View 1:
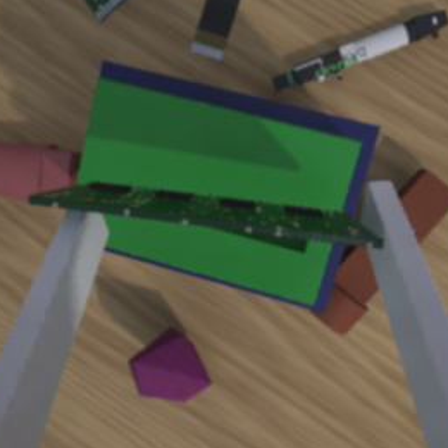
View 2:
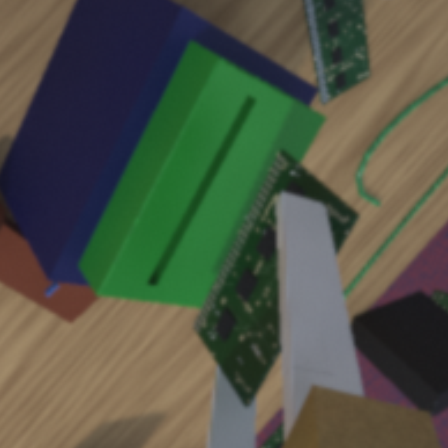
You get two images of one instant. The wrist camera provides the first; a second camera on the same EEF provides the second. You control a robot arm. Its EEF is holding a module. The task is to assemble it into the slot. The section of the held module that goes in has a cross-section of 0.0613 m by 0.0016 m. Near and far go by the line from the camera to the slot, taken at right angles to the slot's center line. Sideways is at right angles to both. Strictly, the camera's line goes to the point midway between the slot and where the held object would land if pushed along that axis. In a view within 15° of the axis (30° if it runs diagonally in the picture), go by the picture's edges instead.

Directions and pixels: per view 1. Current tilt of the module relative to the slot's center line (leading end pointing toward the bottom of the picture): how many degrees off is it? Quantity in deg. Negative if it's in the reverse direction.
-1
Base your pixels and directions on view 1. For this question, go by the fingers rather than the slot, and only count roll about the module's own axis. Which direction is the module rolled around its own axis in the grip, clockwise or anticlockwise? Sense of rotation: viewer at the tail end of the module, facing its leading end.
Clockwise
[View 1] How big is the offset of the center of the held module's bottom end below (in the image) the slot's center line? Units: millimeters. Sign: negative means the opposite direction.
-6.7
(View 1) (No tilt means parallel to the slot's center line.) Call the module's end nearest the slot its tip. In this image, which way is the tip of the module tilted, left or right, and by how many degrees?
Left, 4 degrees
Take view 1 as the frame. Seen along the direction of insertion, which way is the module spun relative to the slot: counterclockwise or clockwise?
It's spun counterclockwise.
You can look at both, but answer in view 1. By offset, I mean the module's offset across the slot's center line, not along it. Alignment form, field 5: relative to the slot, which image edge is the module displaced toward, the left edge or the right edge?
Right edge
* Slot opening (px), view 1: [196, 217]
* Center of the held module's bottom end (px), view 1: [217, 199]
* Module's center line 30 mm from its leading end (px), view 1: [203, 219]
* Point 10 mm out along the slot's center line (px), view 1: [188, 222]
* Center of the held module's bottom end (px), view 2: [235, 242]
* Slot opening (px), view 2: [200, 194]
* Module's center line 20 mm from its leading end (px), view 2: [272, 286]
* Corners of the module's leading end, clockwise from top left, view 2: [278, 151], [282, 153], [197, 322], [193, 323]
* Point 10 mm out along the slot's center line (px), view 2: [217, 211]
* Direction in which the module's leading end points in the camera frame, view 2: [-0.52, -0.54, 0.66]
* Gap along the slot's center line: 13.8 mm
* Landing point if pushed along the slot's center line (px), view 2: [211, 219]
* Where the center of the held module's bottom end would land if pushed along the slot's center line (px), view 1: [225, 194]
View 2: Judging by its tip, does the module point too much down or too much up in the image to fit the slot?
up
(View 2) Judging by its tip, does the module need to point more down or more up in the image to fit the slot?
down
